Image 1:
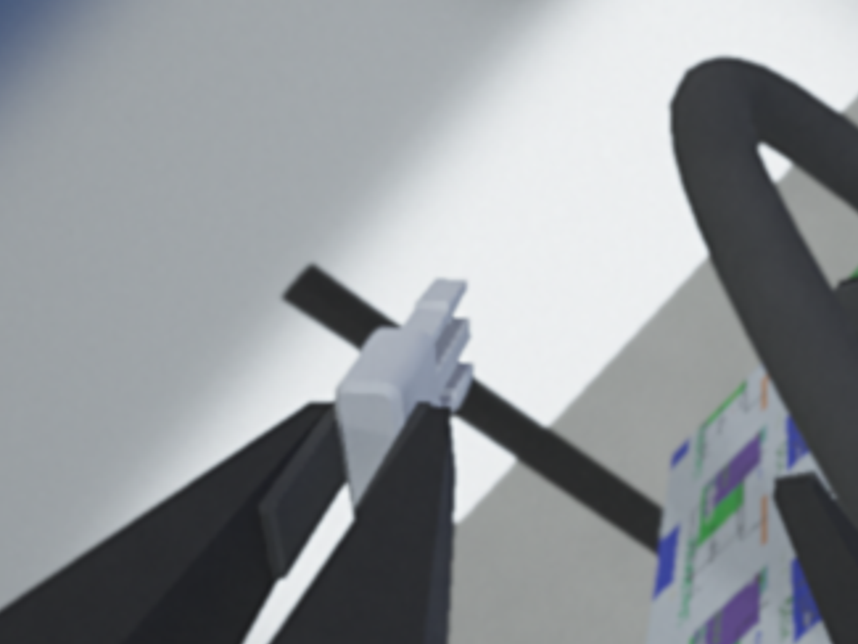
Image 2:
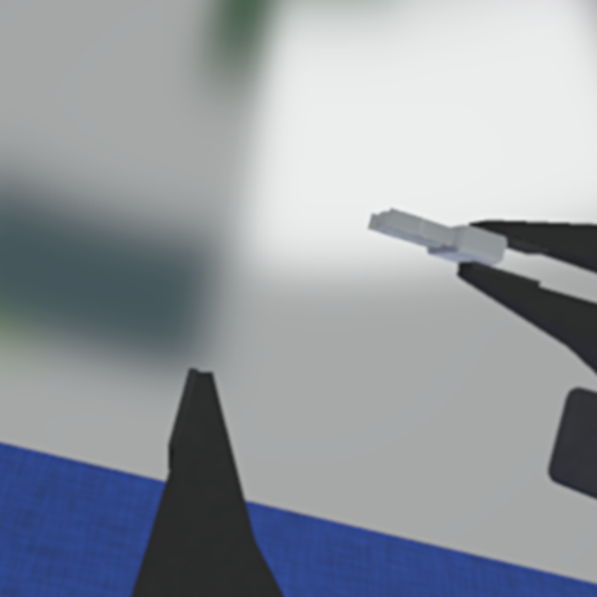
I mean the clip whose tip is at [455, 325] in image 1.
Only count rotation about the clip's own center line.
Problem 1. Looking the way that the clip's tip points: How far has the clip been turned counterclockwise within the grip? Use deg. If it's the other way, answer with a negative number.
0.0
